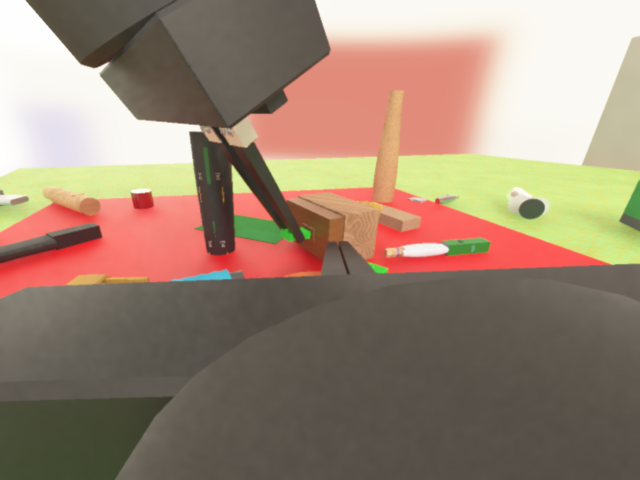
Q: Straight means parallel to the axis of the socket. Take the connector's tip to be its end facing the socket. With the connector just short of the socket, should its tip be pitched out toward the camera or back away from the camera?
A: Out toward the camera
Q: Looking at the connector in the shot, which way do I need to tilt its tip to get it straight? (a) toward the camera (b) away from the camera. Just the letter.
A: a
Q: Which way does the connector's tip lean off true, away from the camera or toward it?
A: Away
